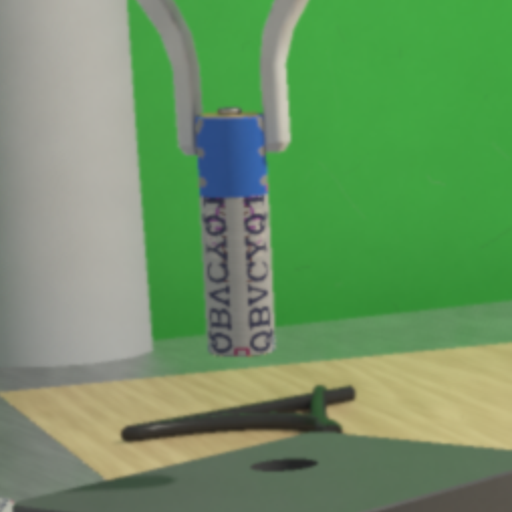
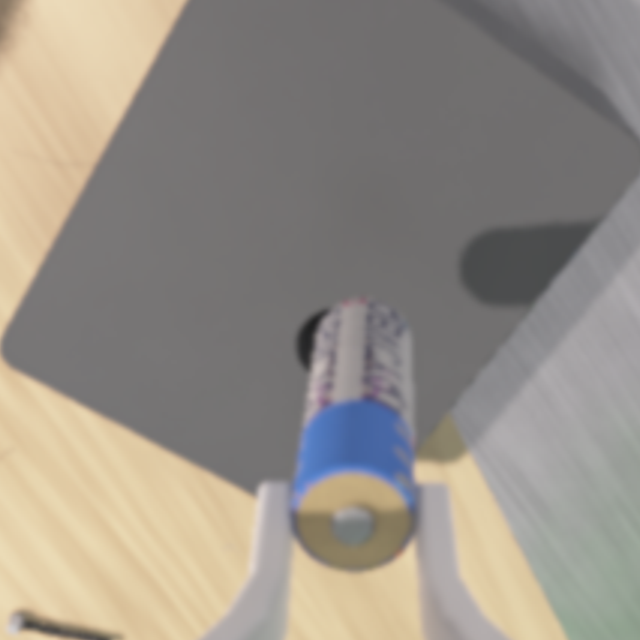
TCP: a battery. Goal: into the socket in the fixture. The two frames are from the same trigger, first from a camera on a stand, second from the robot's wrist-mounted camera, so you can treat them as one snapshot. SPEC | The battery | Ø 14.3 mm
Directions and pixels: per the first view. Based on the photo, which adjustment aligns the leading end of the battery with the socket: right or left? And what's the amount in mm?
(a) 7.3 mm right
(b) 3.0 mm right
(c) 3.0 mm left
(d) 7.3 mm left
a

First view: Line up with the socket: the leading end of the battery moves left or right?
Right

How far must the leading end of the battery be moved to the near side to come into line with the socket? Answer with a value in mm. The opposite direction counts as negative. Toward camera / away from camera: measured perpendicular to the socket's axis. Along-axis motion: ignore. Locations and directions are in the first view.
-13.5

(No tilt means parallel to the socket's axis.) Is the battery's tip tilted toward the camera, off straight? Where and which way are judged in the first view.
No.

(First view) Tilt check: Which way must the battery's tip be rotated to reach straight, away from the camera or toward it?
The tip must be rotated 3° toward the camera.
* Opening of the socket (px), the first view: x=283, y=465
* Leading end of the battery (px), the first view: x=241, y=351
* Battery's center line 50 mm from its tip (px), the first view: x=229, y=114
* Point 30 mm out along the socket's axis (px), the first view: x=274, y=330
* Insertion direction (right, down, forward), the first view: [0.04, 0.97, 0.22]
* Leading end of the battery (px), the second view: x=364, y=341
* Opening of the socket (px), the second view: x=337, y=346
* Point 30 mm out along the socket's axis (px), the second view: x=335, y=432
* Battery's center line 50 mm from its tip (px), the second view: x=353, y=522
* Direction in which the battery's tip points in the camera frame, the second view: [0.03, -0.46, 0.89]
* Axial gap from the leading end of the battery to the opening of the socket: 27.6 mm
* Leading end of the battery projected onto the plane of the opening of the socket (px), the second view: x=362, y=270
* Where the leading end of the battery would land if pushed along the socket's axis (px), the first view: x=250, y=478
